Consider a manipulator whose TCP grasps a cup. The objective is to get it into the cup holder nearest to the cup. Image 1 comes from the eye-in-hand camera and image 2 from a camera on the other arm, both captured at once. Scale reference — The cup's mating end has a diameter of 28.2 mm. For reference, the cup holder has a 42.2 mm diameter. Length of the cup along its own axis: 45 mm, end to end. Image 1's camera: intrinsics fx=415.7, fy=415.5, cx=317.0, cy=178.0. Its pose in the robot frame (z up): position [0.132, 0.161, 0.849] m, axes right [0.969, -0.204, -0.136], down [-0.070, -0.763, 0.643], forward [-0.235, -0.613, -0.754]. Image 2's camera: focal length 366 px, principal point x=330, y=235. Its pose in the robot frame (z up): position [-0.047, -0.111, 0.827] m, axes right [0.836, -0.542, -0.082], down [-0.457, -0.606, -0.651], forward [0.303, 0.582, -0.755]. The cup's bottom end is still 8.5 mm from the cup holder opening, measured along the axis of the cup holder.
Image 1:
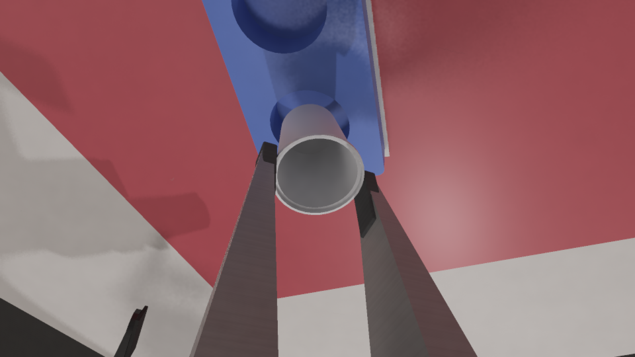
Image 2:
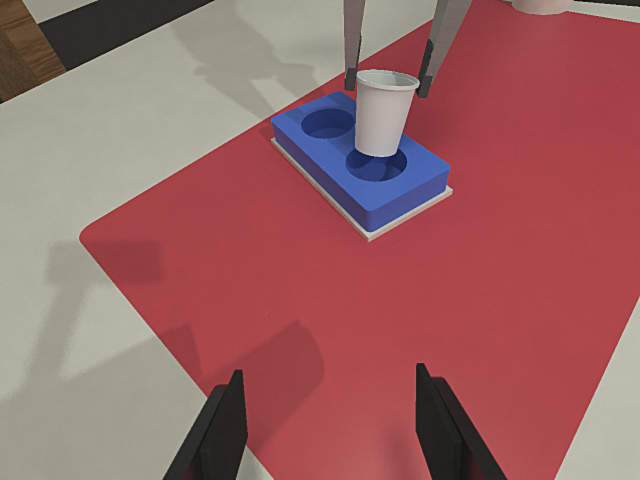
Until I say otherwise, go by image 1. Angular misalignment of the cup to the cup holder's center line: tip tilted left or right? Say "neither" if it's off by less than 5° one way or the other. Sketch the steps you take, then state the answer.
Tip at x=309, y=130
30 mm back along its center line: x=314, y=159
If it were straight, that would be at x=299, y=167
The difference has a component of 12.9 px right
At about 2.25 px/mm, that's 12.9 / 2.25 = 5.7 mm
Its back end leans asin(5.7 / 30) = 11° that way, so its tip points left
So: Left

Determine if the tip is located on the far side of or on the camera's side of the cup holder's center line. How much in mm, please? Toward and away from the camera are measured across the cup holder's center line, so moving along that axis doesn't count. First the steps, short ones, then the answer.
Image 1: tip at x=309, y=130, cup holder at x=309, y=126
Image 2: tip at x=375, y=147, cup holder at x=375, y=161
Let g be the gap along the axis, d the offset away from image 1's camera, and s the offset to the right in image 1
s ≈ 0.5 mm
In image 1 it looks 1.9 mm out along the axis: 0.56 g + 0.83 d = 1.9
In image 2 it looks 8.9 mm out along the axis: 0.79 g - 0.6 d + 0.14 s = 8.9
Solving: g = 8.5 mm, d = -3.5 mm
So: Camera's side, 3.5 mm

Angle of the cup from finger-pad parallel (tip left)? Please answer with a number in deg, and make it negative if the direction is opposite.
0

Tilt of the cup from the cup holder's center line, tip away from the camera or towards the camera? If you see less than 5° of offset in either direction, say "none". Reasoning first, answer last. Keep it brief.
Tip at x=309, y=130
30 mm back along its center line: x=314, y=159
If it were straight, that would be at x=299, y=167
The difference has a component of 10.1 px towards the camera
At about 1.74 px/mm, that's 10.1 / 1.74 = 5.8 mm
Its back end leans asin(5.8 / 30) = 11° that way, so its tip points away from the camera
So: Away
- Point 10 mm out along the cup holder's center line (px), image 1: x=306, y=137
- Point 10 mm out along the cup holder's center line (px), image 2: x=376, y=149
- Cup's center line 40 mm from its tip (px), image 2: x=386, y=85
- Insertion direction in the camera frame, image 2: [0.08, 0.65, 0.75]
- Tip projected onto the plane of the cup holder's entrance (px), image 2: x=375, y=158
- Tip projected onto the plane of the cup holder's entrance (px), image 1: x=311, y=121
